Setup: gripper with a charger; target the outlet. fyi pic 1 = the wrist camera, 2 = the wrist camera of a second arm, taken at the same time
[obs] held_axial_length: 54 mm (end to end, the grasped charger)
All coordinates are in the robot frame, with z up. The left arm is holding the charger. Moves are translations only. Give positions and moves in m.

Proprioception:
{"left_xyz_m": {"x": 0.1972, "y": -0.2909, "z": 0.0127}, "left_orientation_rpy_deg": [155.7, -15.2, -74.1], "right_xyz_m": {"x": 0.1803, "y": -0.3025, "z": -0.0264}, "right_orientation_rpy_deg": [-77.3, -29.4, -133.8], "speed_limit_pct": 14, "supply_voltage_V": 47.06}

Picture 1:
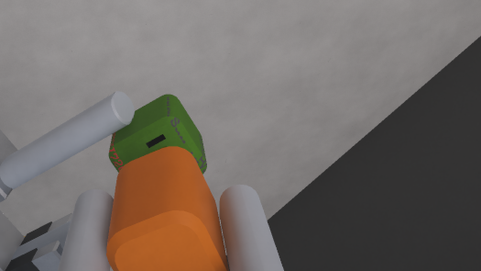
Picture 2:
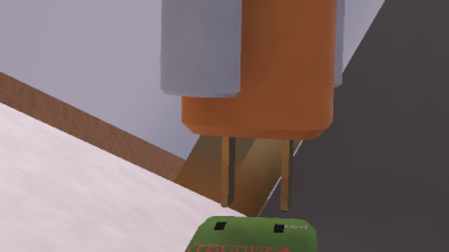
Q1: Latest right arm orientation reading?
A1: [-77.3, -29.4, -133.8]

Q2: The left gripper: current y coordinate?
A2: -0.2909
